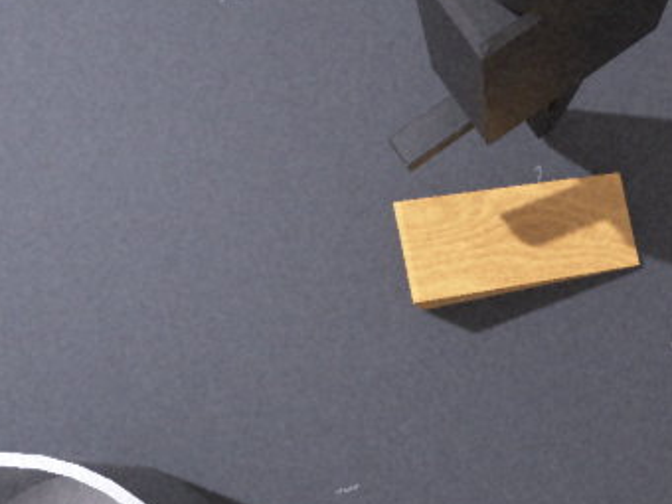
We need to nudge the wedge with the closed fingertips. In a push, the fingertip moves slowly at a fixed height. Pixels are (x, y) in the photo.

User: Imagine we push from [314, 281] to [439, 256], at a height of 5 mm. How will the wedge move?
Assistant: It slides along with almost no turn.
